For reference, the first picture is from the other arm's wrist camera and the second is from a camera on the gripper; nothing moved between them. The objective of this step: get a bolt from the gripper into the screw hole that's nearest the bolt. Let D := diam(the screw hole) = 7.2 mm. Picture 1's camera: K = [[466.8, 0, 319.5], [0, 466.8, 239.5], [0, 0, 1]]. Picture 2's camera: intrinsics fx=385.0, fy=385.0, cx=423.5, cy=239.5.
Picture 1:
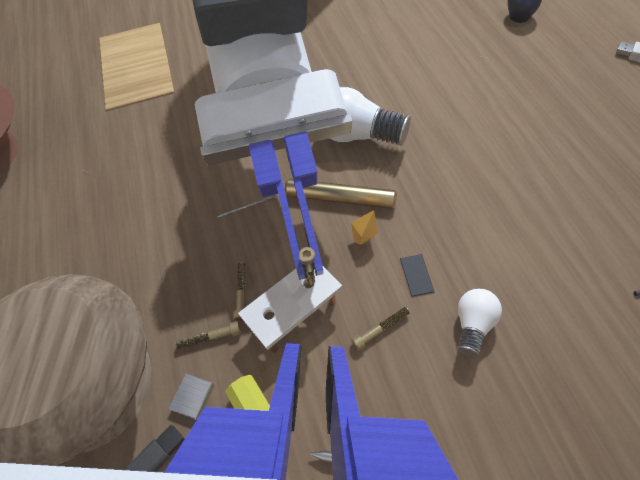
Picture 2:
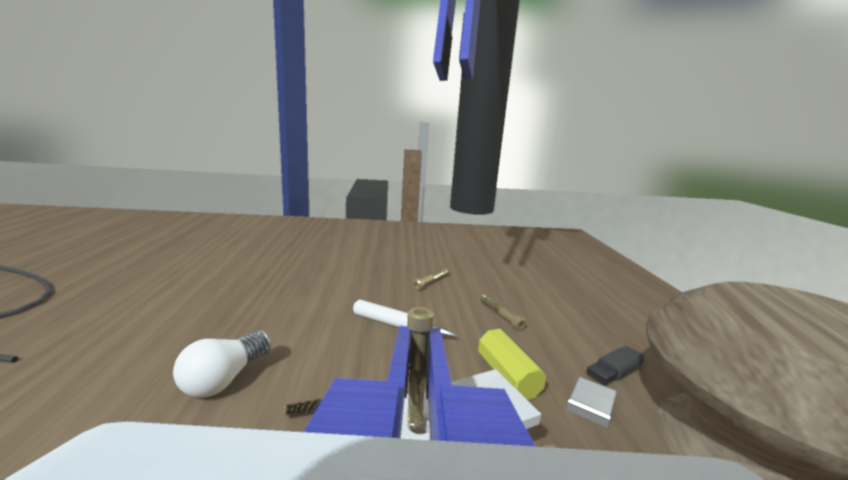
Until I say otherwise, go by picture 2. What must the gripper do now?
Tilt the bolt's tail end 6.0° closer to the camera, pivoting on its lower end. Shift the bolt 1.9 mm right. Then slide it straight in.
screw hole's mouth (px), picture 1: (308, 282)
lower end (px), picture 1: (310, 280)
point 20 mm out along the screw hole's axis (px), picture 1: (305, 268)
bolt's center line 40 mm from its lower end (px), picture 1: (307, 256)
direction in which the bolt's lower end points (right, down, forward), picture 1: [0.04, 0.43, 0.90]
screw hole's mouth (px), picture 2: (419, 424)
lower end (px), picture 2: (414, 420)
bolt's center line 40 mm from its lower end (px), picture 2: (420, 320)
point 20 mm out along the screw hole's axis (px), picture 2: (423, 380)
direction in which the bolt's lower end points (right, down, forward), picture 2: [-0.05, 0.98, 0.21]
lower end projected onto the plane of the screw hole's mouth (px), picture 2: (414, 424)
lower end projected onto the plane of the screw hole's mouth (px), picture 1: (311, 281)
